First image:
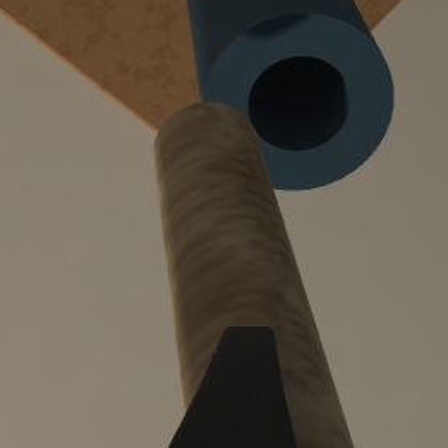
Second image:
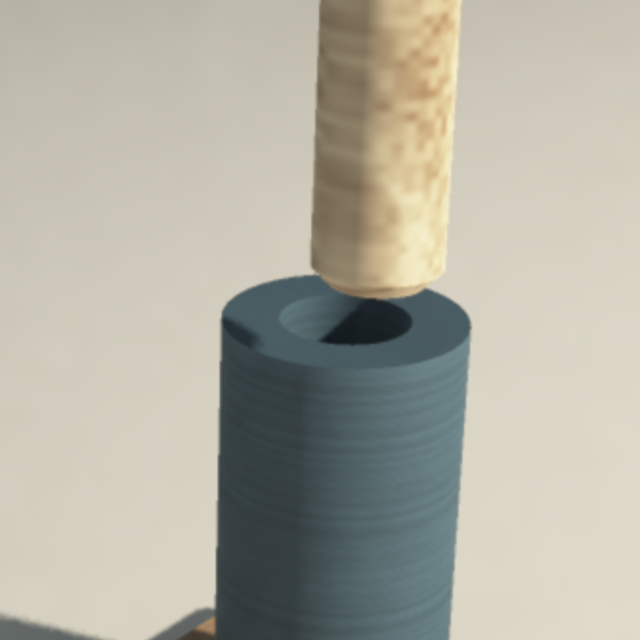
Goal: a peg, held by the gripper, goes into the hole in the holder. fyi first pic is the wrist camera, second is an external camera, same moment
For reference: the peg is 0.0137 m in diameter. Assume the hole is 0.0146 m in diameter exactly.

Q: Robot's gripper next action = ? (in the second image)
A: Tilt the peg's rear end 2° towards the camera, pivoting on its leading end. Shift the peg 3.0 mm left and 13.5 mm away from the camera. Then push it straight in.

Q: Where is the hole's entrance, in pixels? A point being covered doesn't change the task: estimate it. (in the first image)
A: [299, 104]

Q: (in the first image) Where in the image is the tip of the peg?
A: [204, 143]

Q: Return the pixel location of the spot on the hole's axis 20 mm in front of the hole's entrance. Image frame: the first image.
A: [320, 169]

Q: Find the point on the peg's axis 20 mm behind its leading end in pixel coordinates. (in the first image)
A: [221, 219]

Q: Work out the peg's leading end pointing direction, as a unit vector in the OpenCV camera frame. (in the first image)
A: [-0.18, -0.31, 0.94]

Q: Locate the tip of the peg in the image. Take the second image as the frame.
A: [376, 281]

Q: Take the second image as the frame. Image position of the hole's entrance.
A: [345, 319]

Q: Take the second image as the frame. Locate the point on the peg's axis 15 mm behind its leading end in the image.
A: [383, 139]

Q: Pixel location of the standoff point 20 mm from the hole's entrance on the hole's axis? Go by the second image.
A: [353, 143]

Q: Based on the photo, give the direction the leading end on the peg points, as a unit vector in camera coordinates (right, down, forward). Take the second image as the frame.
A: [-0.02, 0.92, 0.40]

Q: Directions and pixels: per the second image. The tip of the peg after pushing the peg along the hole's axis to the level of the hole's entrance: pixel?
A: [372, 369]

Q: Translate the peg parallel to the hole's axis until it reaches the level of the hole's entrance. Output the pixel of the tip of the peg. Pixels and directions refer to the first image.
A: [200, 113]

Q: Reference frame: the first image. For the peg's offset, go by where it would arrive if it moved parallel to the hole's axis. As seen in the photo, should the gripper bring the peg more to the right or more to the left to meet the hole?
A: It should bring it more to the right.

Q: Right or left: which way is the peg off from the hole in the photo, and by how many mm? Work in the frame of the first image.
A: Left, 13.7 mm
